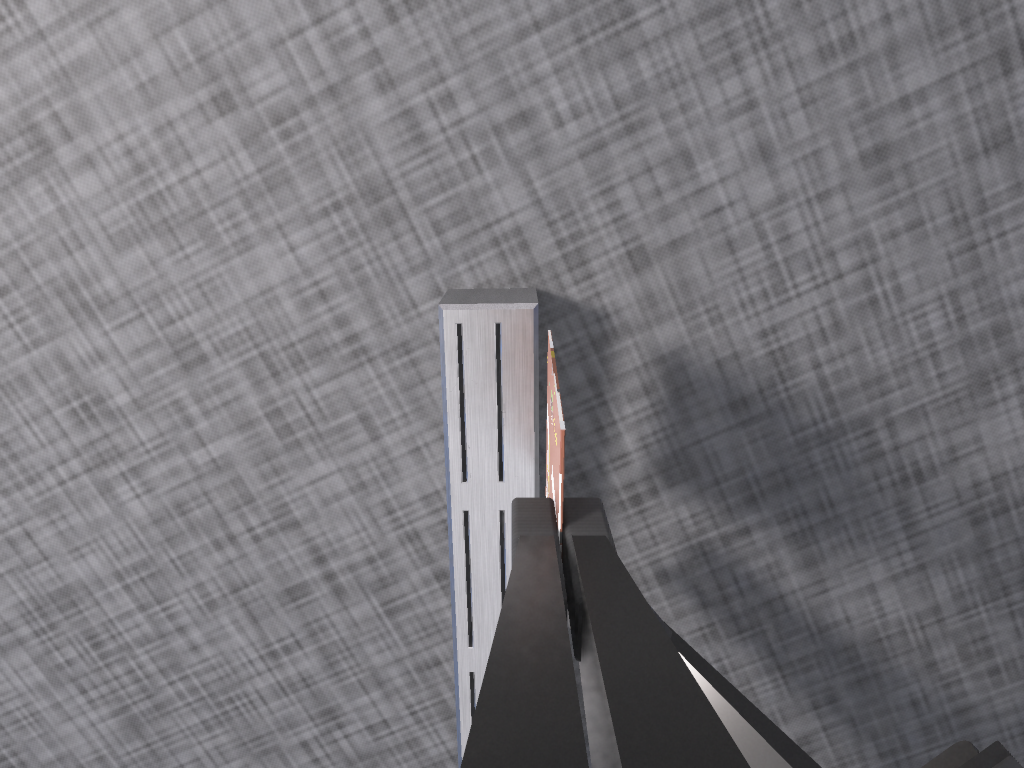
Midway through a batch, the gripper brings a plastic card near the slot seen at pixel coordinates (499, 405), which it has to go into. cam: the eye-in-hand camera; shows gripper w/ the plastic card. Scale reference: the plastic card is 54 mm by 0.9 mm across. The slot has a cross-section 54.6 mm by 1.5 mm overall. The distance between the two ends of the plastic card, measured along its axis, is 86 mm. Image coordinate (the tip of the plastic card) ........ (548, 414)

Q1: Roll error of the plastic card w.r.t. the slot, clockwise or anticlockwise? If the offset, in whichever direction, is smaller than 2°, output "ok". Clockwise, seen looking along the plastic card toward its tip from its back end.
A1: ok

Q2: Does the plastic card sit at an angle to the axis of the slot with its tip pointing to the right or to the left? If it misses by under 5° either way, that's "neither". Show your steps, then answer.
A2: Tip at (548, 414)
50 mm back along its center line: (553, 482)
If it were straight, that would be at (557, 479)
The difference has a component of 3.5 px to the left
At about 4.11 px/mm, that's 3.5 / 4.11 = 0.9 mm
Its back end leans asin(0.9 / 50) = 1° that way, so its tip points to the right
So: neither

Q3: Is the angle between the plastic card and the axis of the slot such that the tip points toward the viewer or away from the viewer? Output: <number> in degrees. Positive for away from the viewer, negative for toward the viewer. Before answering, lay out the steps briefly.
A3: Tip at (548, 414)
50 mm back along its center line: (553, 482)
If it were straight, that would be at (557, 479)
The difference has a component of 2.6 px away from the viewer
At about 3.79 px/mm, that's 2.6 / 3.79 = 0.7 mm
Its back end leans asin(0.7 / 50) = 1° that way, so its tip points toward the viewer
So: -1
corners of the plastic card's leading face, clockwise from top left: (547, 334), (550, 334), (548, 489), (545, 489)
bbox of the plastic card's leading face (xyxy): [545, 334, 550, 489]
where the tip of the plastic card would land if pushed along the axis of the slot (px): (546, 403)
